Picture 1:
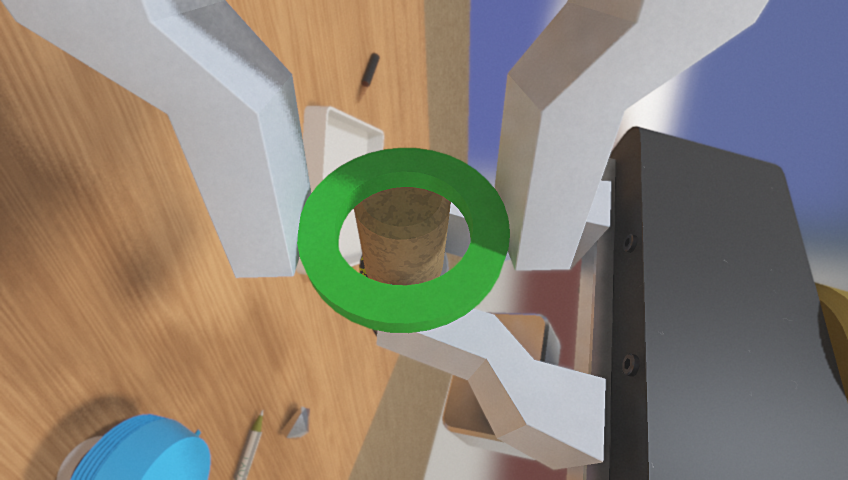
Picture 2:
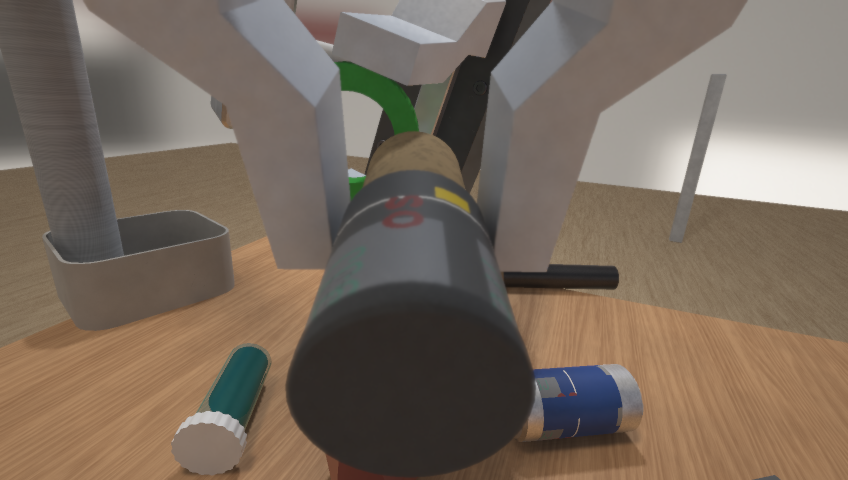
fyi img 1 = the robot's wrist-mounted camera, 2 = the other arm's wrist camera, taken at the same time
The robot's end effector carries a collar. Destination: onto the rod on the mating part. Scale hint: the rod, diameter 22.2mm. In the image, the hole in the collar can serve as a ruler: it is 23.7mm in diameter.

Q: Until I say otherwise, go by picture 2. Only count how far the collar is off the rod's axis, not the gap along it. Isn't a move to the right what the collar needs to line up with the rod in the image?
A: Yes
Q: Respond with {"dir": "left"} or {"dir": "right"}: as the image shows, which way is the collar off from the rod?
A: {"dir": "left"}
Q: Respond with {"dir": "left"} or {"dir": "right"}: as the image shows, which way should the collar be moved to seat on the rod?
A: {"dir": "right"}
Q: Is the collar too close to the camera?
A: Yes.
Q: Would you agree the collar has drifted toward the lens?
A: Yes
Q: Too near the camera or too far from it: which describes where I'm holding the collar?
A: Too near the camera.
